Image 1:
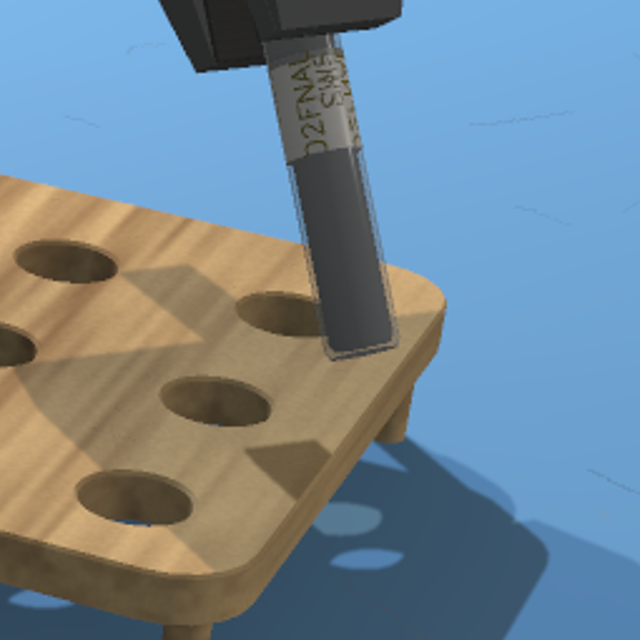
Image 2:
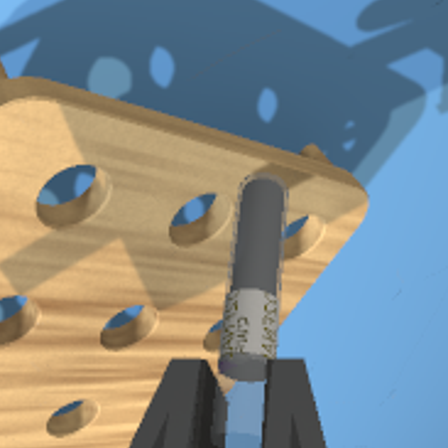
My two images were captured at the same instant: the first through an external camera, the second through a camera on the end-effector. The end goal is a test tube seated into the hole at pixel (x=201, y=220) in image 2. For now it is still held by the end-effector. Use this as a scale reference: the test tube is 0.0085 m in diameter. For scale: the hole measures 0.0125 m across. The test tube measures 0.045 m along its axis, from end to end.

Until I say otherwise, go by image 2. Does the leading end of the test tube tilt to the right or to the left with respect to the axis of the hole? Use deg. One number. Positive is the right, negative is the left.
34
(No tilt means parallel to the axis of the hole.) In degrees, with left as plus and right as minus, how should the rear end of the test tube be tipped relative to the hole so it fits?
-34°
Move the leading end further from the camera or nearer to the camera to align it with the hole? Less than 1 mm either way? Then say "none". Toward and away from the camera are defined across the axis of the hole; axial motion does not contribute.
Further
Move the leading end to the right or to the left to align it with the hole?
Left
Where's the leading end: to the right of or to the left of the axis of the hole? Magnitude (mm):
Right, 12 mm
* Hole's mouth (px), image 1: [217, 400]
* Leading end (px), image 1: [363, 353]
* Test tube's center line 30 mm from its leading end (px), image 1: [311, 90]
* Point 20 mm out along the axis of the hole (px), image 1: [241, 238]
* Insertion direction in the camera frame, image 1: [-0.07, 0.87, 0.49]
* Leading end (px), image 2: [264, 186]
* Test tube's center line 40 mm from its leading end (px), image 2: [243, 410]
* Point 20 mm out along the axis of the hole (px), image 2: [253, 297]
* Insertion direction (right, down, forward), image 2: [-0.58, -0.69, 0.43]
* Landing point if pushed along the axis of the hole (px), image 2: [239, 154]
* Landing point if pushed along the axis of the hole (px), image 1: [351, 426]
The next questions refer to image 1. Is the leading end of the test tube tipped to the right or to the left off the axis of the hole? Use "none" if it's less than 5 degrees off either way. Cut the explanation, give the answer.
Right
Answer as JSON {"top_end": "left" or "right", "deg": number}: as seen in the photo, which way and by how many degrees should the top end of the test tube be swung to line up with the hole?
{"top_end": "right", "deg": 20}
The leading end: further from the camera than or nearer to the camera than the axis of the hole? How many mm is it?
Nearer, 2 mm
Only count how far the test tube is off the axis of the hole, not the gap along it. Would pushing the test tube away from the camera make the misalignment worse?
No
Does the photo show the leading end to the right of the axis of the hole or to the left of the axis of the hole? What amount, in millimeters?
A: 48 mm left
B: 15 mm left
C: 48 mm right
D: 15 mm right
D
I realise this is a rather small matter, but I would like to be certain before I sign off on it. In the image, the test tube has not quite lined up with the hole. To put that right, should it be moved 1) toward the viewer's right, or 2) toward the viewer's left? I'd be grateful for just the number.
2
